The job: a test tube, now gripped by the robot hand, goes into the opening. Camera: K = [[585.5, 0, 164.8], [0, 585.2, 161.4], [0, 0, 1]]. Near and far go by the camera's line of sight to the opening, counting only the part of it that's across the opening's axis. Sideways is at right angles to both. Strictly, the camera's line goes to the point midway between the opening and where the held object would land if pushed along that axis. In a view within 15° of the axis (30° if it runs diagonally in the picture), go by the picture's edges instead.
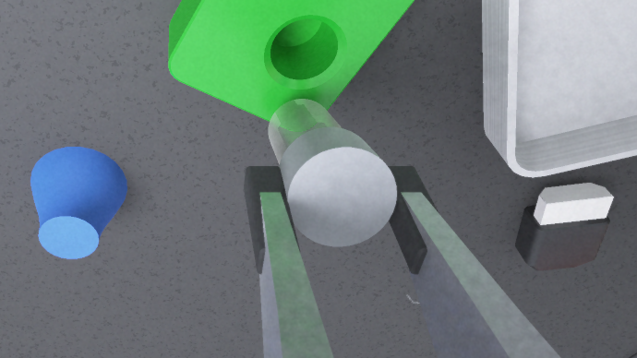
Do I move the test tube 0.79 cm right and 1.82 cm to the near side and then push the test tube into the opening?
No. Swing the test tube's back end 5° left and 18° to the far side, pivoting on its tip. Then make that move, and guide it straight in.
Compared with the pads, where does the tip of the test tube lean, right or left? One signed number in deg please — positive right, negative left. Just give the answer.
3
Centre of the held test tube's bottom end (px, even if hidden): x=299, y=128
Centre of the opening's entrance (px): x=305, y=53
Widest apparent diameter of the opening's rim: 70 px
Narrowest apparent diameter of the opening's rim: 59 px
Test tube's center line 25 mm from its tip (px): x=316, y=156
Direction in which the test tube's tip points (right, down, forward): [0.05, -0.32, 0.95]
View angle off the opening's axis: 30°
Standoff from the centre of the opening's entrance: 0.71 cm
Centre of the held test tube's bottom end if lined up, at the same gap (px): x=310, y=66
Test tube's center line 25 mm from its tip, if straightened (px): x=316, y=185
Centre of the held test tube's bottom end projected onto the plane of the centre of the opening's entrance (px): x=295, y=115
